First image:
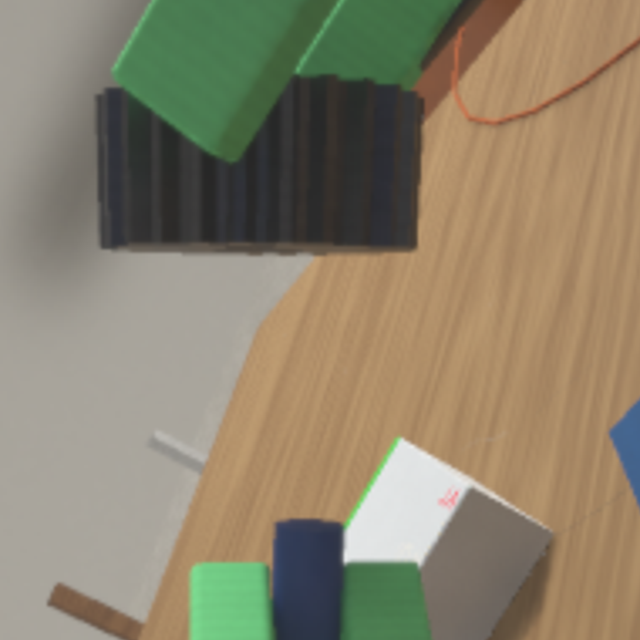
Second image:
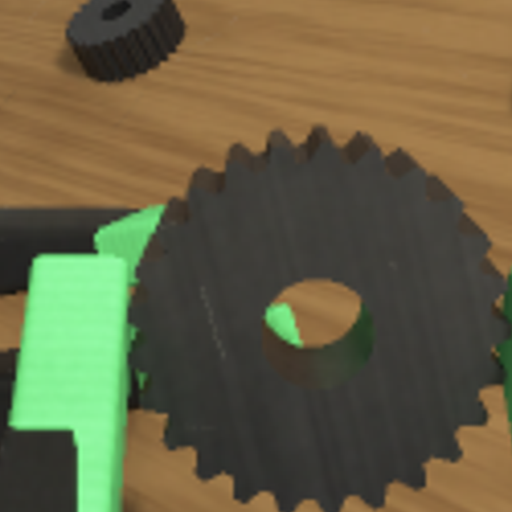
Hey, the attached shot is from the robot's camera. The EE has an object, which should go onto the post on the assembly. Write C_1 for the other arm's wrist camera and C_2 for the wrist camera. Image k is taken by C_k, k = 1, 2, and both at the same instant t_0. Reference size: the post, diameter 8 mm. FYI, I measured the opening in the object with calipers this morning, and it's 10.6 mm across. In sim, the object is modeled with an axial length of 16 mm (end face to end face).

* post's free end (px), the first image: (309, 524)
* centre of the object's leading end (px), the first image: (257, 250)
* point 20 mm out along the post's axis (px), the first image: (315, 340)
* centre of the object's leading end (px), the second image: (311, 298)
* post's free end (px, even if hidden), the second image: (224, 314)
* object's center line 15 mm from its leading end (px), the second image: (317, 333)
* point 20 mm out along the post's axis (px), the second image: (225, 356)
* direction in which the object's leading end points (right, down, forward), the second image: [0.04, -0.20, 0.98]
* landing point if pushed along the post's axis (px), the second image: (295, 245)
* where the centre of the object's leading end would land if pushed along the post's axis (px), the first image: (252, 508)
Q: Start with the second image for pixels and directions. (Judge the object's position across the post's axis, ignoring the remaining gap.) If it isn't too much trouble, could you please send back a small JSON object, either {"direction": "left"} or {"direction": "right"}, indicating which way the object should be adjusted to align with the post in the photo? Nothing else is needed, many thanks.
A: {"direction": "left"}
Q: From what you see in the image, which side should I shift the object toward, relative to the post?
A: The left
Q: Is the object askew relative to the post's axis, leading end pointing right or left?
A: right
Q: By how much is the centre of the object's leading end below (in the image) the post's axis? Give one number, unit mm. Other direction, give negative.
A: -9.0
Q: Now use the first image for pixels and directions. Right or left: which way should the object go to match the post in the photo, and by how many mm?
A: Right, 6.7 mm
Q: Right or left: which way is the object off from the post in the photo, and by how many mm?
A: Left, 6.7 mm
